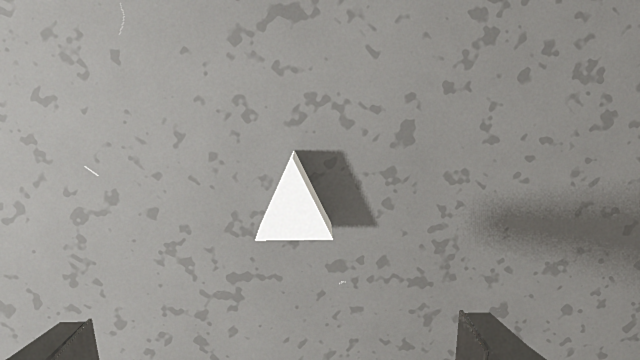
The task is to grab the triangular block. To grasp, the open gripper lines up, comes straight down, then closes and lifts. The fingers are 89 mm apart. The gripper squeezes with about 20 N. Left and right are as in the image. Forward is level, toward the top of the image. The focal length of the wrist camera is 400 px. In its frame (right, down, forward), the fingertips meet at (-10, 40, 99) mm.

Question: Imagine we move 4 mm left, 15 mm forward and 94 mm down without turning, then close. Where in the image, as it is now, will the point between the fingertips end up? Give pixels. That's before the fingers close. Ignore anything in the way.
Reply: (286, 183)

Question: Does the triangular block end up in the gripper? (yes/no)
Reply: yes
